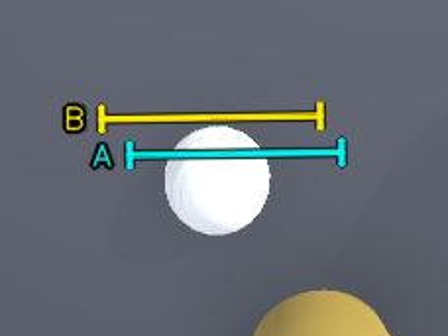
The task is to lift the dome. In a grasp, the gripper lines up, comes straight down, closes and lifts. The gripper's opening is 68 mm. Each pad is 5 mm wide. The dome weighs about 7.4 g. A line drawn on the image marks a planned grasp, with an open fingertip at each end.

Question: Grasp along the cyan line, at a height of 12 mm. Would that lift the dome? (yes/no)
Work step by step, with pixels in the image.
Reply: Open fingertips: (129, 155) and (341, 152)
Way in: clear.
The fingers overlap it by 3 mm from their tips.
They only catch its edge, so the first finger pushes it aside.
Answer: no
